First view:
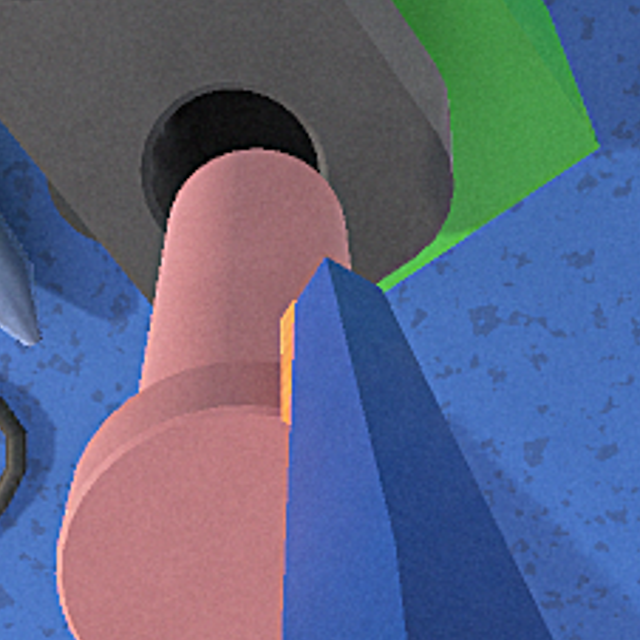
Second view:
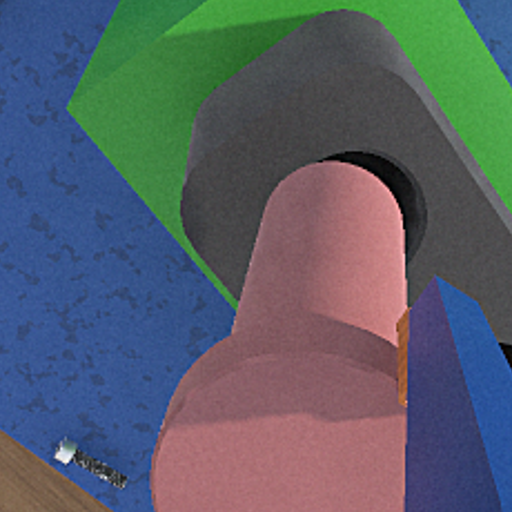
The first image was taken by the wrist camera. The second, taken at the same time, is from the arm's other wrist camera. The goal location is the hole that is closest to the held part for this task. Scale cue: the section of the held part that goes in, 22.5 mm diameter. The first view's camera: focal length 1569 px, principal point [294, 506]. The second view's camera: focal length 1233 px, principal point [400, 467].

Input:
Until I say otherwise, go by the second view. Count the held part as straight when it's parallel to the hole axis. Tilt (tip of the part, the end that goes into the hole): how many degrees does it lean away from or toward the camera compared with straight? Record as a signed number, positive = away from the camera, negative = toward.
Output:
3°

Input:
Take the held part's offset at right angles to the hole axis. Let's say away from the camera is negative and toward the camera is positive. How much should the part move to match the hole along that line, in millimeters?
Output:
-4.0 mm

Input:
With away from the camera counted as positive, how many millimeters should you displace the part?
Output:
4.0 mm

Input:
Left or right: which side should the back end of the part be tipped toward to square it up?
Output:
Right

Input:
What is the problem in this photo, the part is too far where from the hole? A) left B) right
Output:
A
